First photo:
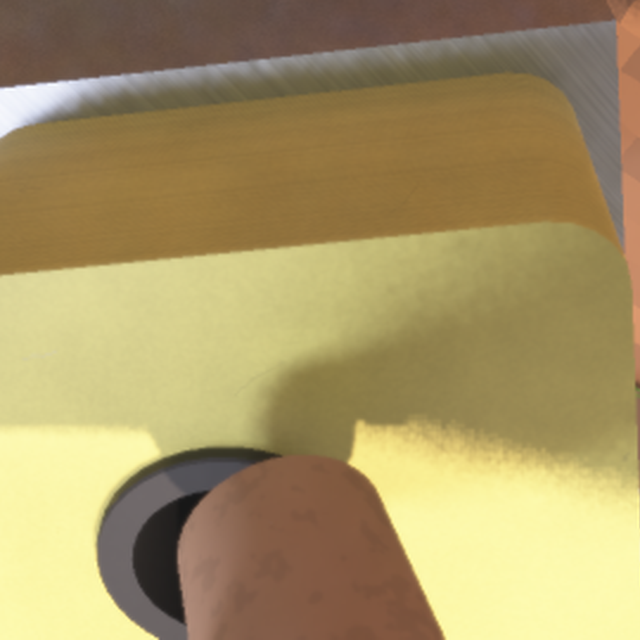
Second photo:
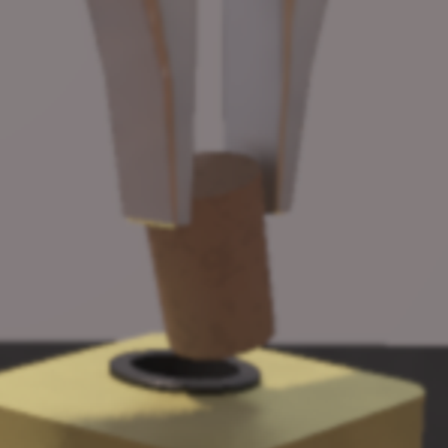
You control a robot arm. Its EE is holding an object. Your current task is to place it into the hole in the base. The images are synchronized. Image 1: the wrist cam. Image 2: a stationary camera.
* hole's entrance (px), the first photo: (231, 564)
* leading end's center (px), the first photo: (283, 539)
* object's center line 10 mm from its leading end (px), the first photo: (301, 600)
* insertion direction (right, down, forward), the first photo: [0.02, -0.42, 0.91]
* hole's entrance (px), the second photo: (185, 366)
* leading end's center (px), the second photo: (221, 334)
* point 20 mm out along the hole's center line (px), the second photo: (188, 289)
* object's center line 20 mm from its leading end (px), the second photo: (210, 260)
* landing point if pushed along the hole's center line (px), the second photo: (218, 386)
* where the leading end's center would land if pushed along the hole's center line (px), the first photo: (288, 465)
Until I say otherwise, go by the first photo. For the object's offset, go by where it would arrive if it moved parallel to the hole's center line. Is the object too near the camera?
Yes
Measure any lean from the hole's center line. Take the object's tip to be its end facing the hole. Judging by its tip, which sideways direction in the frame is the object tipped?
Left
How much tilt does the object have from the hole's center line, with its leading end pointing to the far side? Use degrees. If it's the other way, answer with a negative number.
2.2
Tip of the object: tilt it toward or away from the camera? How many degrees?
Toward, 2.2°
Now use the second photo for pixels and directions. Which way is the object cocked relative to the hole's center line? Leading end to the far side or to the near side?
far side
